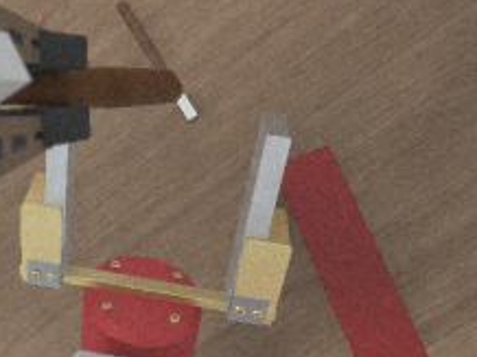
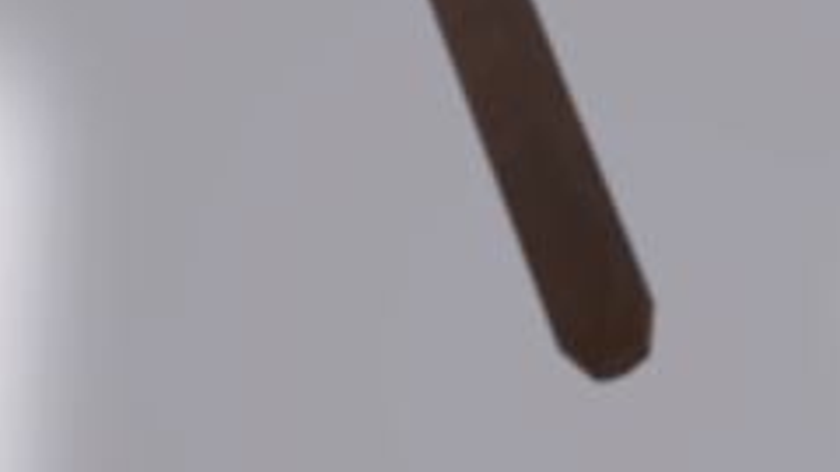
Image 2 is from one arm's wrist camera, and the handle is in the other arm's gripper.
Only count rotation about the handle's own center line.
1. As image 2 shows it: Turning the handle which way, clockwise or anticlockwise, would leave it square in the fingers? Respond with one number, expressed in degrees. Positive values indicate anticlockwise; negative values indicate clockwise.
28
